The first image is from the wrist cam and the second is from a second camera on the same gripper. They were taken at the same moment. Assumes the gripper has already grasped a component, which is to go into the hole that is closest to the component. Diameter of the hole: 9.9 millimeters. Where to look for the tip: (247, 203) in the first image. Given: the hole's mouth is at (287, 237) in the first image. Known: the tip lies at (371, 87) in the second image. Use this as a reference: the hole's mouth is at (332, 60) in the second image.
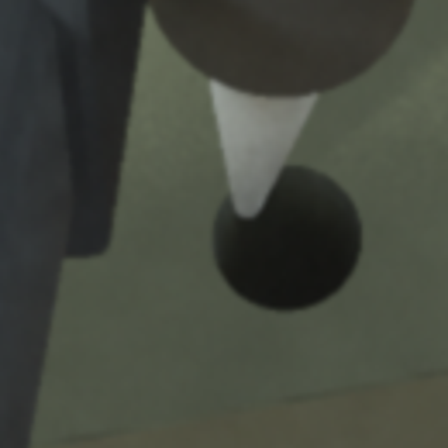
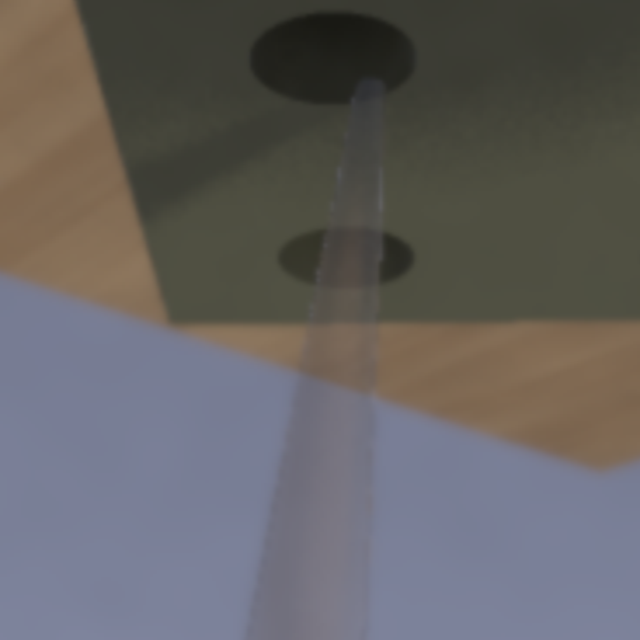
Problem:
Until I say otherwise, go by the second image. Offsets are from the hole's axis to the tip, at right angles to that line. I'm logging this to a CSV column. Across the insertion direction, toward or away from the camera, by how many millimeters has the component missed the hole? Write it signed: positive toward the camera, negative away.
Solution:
-3
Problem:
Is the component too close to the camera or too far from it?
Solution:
Too far
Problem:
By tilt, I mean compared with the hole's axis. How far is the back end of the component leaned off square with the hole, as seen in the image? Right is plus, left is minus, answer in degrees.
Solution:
-5°
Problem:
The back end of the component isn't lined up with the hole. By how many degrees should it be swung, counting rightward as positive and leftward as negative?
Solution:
+5°
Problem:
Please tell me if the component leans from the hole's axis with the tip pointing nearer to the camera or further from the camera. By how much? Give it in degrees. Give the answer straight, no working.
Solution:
further, 3°
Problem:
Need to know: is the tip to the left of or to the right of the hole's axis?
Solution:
right
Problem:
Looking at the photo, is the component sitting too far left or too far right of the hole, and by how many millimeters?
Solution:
Too far right, 2 mm
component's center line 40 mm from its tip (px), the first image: (271, 36)
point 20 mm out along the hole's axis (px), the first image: (272, 151)
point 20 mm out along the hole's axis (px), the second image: (323, 376)
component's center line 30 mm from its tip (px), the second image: (316, 552)
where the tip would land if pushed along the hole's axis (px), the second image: (371, 83)
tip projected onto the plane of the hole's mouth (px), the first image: (247, 204)
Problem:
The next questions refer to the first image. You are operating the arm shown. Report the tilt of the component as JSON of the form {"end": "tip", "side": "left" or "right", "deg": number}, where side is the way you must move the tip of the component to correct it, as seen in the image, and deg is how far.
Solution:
{"end": "tip", "side": "right", "deg": 4}
